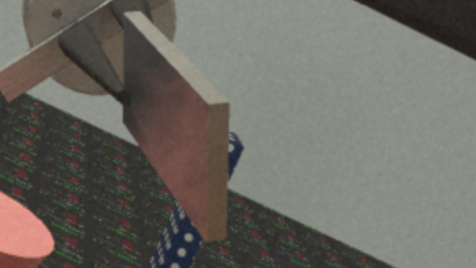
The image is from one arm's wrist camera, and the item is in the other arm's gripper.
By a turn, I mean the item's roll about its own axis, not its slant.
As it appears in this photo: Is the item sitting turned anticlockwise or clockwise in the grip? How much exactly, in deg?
31° clockwise
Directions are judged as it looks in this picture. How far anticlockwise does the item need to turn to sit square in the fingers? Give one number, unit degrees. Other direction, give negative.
31
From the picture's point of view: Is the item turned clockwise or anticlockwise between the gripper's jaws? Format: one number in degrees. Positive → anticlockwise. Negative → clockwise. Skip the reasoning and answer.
-31
